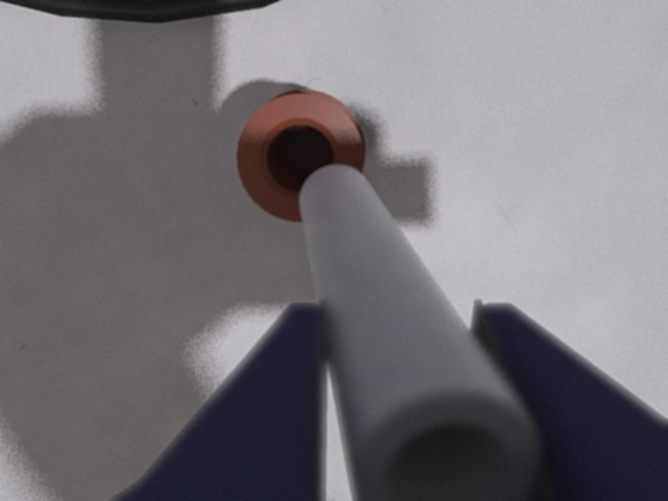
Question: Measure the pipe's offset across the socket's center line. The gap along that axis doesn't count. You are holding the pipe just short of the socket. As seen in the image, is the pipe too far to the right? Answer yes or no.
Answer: Yes
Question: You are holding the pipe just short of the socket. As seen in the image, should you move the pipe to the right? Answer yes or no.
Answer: No
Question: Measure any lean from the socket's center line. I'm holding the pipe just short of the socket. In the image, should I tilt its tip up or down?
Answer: Down
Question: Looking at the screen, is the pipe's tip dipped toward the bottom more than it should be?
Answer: No
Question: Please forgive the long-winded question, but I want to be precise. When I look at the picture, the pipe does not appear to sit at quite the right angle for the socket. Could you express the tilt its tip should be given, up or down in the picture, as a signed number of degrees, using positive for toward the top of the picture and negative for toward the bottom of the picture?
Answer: -7°
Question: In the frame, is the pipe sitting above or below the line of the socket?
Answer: Below
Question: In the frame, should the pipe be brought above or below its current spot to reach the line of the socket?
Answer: Above
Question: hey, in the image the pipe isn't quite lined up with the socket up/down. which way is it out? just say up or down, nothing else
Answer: down
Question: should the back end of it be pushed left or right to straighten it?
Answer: left
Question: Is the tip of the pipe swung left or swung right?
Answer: It's swung left.
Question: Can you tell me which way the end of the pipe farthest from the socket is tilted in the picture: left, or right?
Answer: Right
